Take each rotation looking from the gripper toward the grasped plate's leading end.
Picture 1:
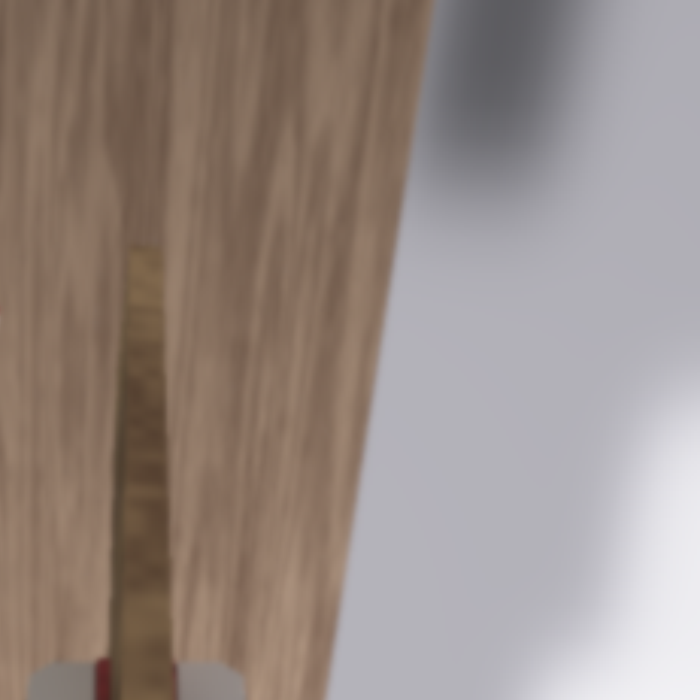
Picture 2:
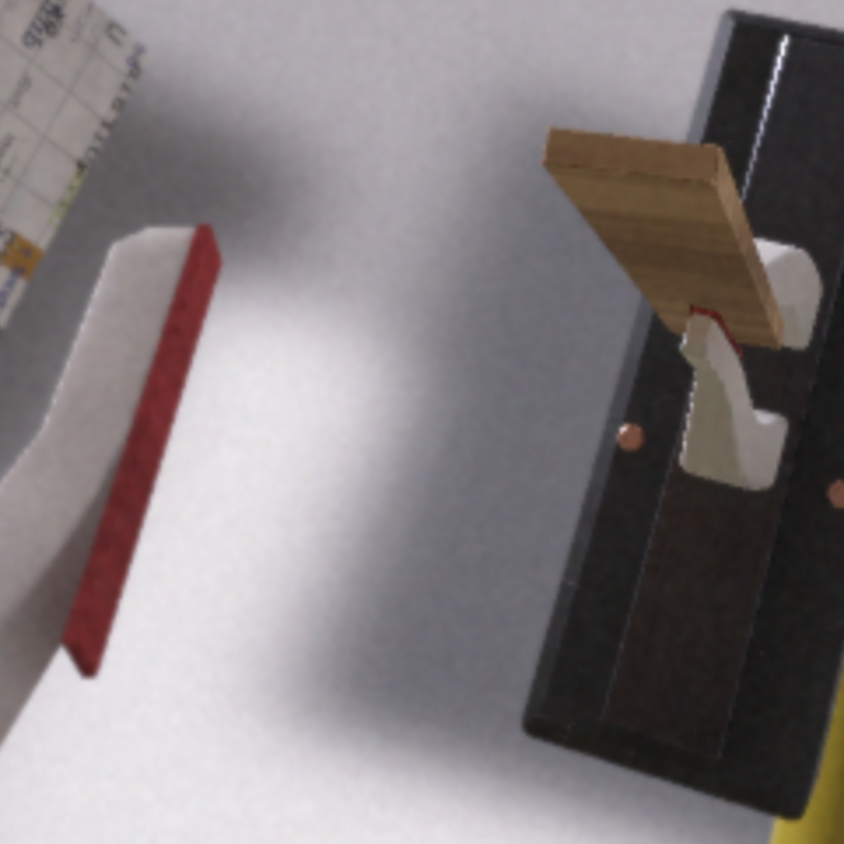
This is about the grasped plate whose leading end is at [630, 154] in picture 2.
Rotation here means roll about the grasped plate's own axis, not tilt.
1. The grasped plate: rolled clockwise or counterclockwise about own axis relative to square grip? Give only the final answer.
Clockwise
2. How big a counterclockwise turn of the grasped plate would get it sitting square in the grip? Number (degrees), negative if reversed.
5.6
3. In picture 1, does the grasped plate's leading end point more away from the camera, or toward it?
Away
